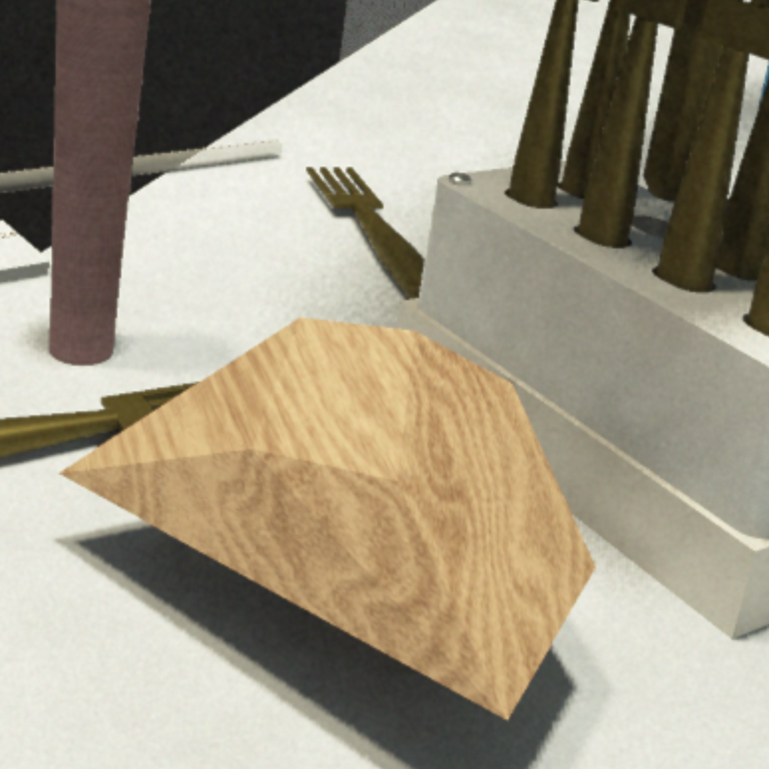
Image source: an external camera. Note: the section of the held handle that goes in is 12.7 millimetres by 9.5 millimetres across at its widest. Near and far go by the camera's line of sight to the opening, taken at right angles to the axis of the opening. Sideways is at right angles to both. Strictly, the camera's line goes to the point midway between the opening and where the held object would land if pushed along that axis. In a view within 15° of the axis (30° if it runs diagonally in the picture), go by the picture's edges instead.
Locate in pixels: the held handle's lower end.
(664, 196)

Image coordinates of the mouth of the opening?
(656, 227)

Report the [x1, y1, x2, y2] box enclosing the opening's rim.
[627, 215, 685, 238]

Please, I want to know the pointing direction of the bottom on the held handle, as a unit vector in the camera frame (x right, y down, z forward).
[-0.10, 0.94, 0.33]

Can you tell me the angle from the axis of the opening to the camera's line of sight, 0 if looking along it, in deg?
70.6

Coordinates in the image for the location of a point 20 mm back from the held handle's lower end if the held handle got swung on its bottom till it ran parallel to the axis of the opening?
(681, 119)
